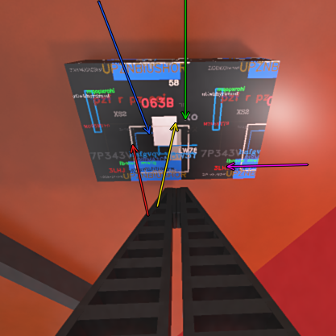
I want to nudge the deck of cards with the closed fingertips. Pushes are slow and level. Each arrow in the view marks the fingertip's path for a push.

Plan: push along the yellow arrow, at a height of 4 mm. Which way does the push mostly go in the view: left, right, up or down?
up

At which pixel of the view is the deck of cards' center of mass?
[175, 122]

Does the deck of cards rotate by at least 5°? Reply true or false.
false
